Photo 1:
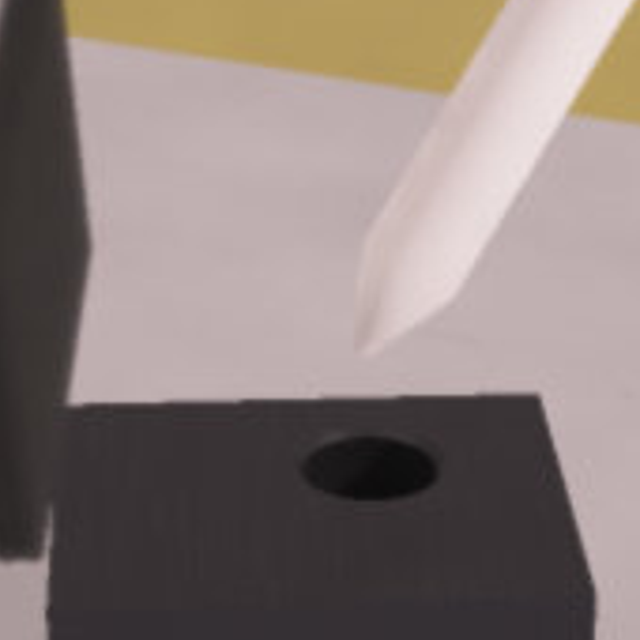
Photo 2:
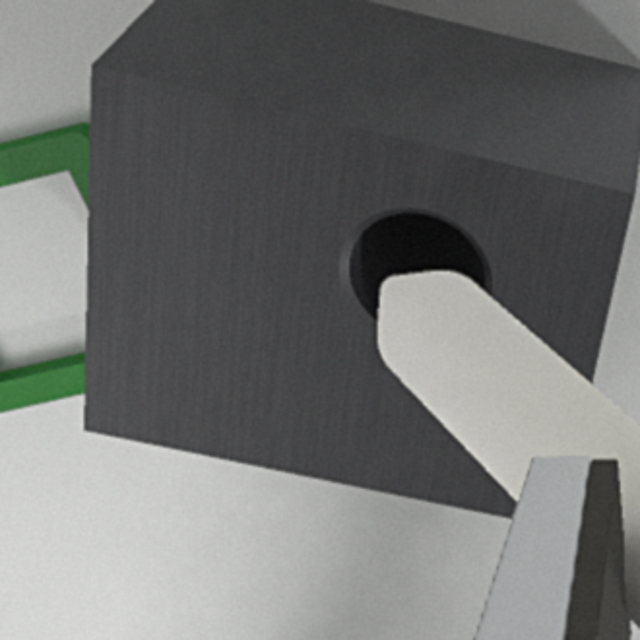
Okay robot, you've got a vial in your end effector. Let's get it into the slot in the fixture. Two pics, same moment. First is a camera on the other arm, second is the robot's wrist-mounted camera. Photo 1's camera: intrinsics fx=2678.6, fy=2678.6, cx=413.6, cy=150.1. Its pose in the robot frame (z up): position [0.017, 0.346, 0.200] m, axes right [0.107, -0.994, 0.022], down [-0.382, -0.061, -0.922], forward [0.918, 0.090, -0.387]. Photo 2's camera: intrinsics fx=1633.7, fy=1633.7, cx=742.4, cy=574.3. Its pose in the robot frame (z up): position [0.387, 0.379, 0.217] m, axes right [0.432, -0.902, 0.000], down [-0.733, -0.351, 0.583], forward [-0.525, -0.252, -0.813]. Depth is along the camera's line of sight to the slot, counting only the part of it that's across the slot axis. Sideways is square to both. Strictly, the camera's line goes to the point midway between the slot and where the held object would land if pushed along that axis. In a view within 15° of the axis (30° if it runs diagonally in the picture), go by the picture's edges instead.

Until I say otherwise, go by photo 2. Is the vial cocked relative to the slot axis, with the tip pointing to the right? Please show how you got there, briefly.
Tip at (394, 290)
50 mm back along its center line: (609, 494)
If it were straight, that would be at (291, 552)
The difference has a component of 275.2 px to the right
At about 11.84 px/mm, that's 275.2 / 11.84 = 23.2 mm
Its tail end leans asin(23.2 / 50) = 28° that way, so its tip points to the left
Answer: no

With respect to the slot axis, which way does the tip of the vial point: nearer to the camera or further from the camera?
further

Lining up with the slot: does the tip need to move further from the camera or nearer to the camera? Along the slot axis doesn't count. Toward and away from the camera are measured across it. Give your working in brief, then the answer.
Photo 2: tip at (394, 290), slot at (416, 280)
Photo 1: tip at (360, 350), slot at (370, 462)
Let g be the gap along the axis, d the offset away from photo 2's camera, and s the offset to the right in photo 2
s ≈ -1.8 mm
In photo 2 it looks 1.9 mm out along the axis: 0.46 g + 0.89 d + 0.01 s = 1.9
In photo 1 it looks 13.3 mm out along the axis: 0.87 g - 0.49 d - 0.05 s = 13.3
Solving: g = 12.7 mm, d = -4.4 mm
Answer: further
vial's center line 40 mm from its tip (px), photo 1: (532, 62)
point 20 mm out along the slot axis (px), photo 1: (372, 312)
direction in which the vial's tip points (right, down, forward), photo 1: [-0.51, 0.85, 0.15]
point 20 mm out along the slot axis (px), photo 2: (385, 361)
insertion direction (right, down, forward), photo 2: [0.00, -0.58, 0.81]
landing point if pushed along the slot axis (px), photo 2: (413, 241)
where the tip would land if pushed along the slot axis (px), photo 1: (359, 443)

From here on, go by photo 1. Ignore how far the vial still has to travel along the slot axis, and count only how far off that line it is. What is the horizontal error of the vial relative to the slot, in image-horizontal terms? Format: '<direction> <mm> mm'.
left 1.3 mm

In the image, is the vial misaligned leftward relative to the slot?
Yes

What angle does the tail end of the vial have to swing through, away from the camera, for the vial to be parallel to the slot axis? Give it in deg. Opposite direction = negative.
-13

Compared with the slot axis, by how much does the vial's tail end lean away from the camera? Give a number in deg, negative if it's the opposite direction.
13
